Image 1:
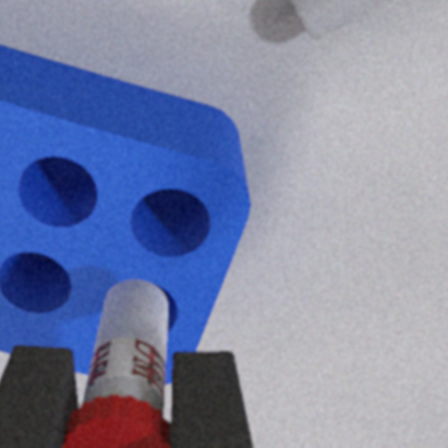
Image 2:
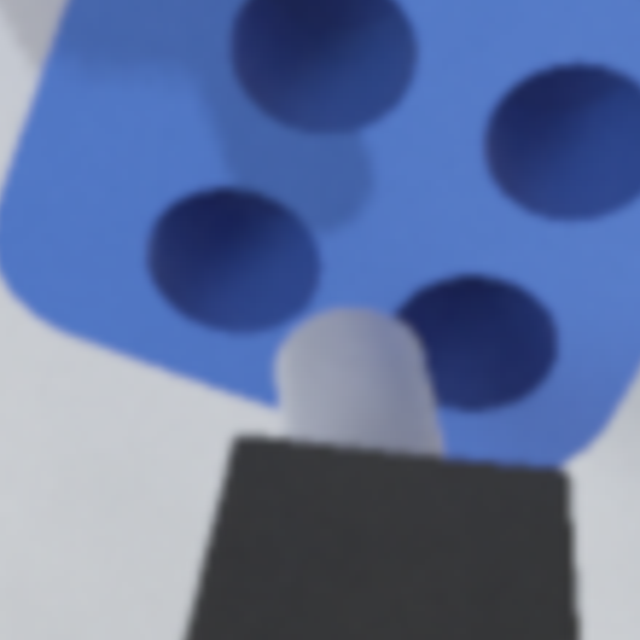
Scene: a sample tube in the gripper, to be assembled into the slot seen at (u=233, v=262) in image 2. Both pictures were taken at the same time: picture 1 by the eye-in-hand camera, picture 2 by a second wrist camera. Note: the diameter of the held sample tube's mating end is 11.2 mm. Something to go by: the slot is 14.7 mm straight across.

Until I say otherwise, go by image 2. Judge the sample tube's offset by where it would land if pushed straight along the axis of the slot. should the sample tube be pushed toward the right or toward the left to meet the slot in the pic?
toward the left

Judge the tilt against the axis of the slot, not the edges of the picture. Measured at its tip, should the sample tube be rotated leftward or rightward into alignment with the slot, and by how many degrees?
Rightward, 9°
